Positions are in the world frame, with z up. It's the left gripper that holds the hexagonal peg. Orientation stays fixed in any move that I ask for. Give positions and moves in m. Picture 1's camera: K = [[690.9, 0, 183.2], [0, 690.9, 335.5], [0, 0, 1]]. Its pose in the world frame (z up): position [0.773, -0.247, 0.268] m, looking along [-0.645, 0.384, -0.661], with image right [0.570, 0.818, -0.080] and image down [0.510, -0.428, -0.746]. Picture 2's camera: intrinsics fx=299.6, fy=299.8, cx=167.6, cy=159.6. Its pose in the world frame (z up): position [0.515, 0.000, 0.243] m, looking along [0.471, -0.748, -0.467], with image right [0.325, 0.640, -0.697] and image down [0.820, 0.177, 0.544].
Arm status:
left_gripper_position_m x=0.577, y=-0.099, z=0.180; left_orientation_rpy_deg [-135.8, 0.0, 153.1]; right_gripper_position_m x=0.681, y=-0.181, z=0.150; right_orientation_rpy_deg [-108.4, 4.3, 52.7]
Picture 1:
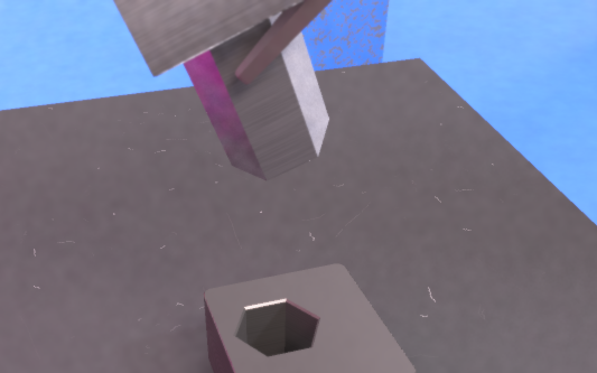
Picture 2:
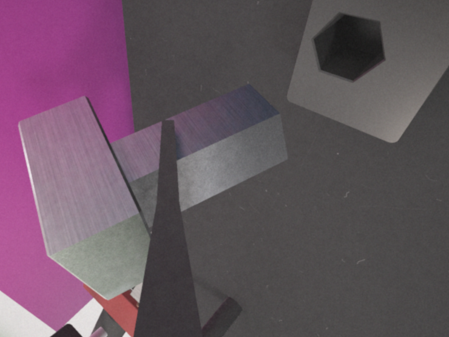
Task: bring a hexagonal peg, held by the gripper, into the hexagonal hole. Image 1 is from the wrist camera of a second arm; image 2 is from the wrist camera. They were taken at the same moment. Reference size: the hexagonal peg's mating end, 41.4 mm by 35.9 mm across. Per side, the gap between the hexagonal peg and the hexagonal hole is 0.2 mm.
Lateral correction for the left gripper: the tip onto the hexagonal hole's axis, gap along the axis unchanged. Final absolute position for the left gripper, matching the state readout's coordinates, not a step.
x=0.577, y=-0.099, z=0.180

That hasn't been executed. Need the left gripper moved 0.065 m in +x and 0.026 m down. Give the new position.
x=0.642, y=-0.099, z=0.154
